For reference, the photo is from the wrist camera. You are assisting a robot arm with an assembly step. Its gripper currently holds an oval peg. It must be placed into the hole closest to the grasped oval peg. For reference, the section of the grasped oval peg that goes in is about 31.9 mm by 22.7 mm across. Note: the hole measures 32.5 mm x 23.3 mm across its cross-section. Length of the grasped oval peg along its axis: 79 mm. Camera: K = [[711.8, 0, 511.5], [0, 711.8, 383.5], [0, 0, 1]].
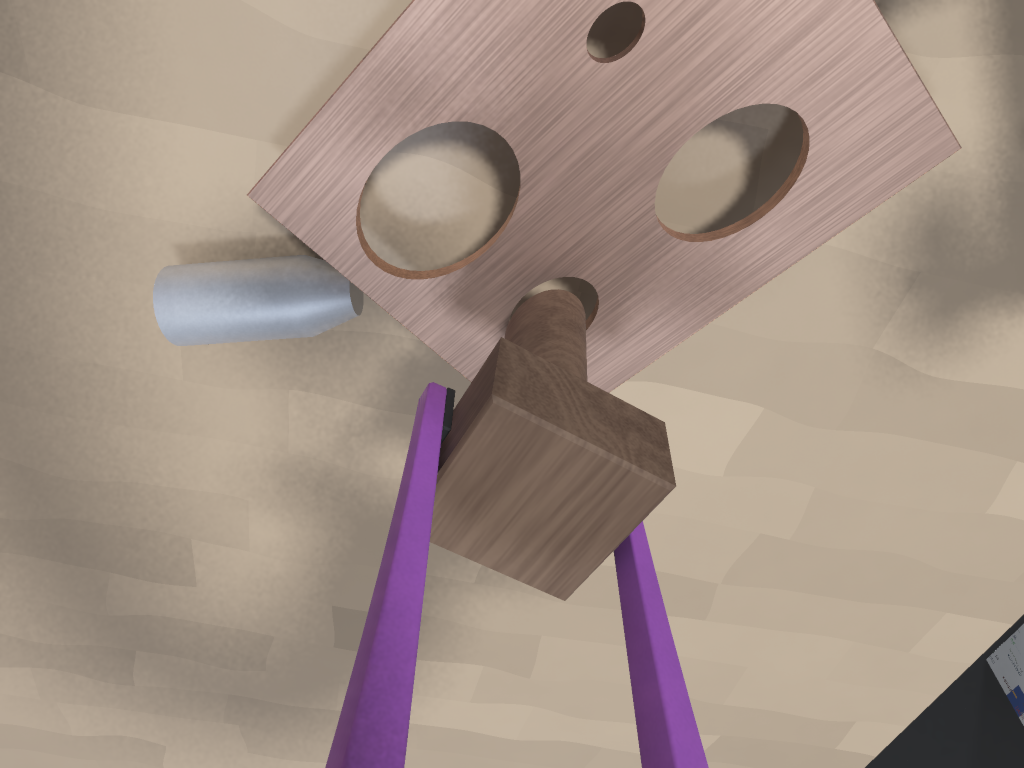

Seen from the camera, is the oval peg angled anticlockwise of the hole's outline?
Yes
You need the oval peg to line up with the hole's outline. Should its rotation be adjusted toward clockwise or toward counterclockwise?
It should be adjusted toward clockwise.
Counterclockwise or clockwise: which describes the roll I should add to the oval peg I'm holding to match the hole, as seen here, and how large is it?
Clockwise, 17°.
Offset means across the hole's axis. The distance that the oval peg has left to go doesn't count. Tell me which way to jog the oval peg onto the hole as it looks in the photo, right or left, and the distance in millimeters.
Right, 2.8 millimeters
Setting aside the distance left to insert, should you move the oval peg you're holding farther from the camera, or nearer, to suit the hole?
Nearer
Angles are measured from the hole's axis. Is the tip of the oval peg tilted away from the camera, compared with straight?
Yes
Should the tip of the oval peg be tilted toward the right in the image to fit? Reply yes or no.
no
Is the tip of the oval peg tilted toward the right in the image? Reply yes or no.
yes
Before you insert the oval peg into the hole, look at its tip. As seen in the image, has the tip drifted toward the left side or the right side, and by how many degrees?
The right side, 2 degrees
